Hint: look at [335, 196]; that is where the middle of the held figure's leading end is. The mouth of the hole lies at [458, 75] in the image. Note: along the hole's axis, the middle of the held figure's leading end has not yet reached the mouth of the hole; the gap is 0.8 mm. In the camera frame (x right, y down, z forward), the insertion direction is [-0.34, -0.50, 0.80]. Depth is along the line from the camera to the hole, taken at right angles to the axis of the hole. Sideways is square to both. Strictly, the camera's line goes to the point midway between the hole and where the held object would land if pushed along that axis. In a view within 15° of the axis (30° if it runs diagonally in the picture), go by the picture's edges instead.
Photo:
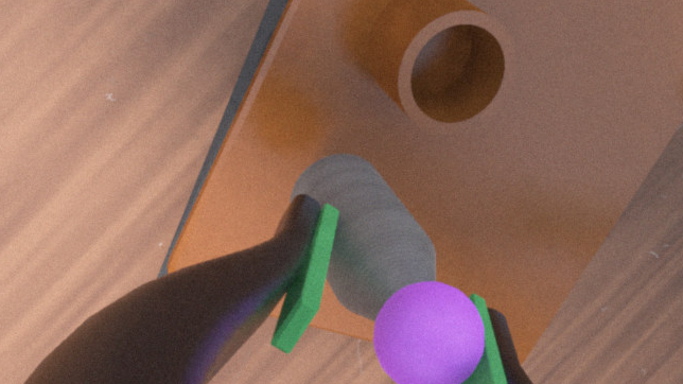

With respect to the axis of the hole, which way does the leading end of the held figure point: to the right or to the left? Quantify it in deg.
0°

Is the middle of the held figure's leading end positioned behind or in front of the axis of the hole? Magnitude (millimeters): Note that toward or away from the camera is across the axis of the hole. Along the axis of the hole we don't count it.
behind, 1 mm

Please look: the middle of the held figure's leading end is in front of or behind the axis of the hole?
behind

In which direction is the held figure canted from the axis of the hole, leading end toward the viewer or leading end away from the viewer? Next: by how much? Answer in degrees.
toward, 1°
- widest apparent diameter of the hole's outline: 105 px
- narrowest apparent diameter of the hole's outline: 87 px
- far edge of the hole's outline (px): [484, 109]
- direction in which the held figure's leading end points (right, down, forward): [-0.36, -0.51, 0.78]
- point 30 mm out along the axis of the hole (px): [544, 146]
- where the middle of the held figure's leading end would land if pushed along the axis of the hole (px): [334, 194]
